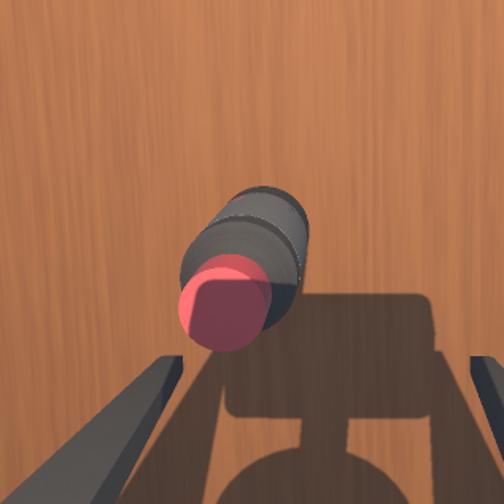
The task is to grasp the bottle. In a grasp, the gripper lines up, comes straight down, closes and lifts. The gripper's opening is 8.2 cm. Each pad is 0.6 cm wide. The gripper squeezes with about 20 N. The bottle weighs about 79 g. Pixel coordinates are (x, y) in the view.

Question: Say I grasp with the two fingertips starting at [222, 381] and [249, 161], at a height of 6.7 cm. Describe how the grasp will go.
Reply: It's held firmly, and lifts cleanly.
